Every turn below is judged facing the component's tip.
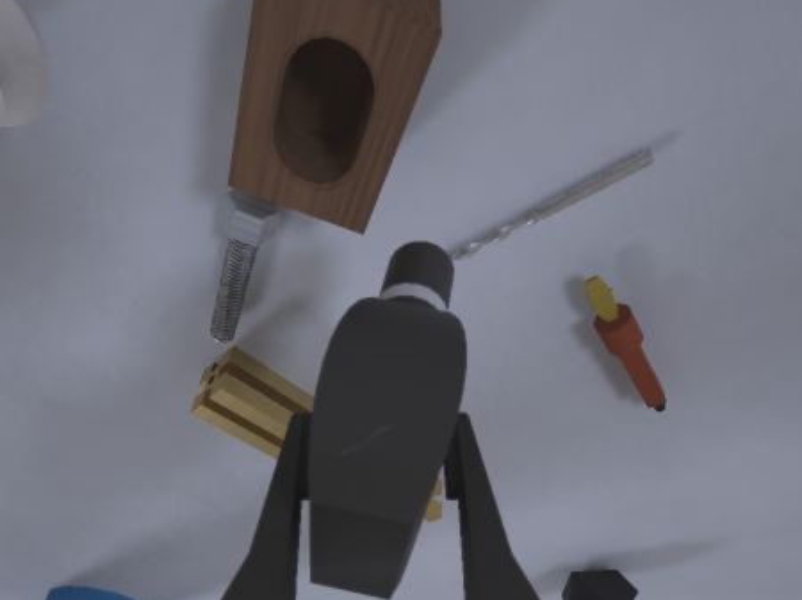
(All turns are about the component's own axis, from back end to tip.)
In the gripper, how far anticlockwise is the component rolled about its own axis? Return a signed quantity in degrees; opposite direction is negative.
6

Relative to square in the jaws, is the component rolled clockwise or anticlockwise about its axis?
Anticlockwise

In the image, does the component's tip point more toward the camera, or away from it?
Away
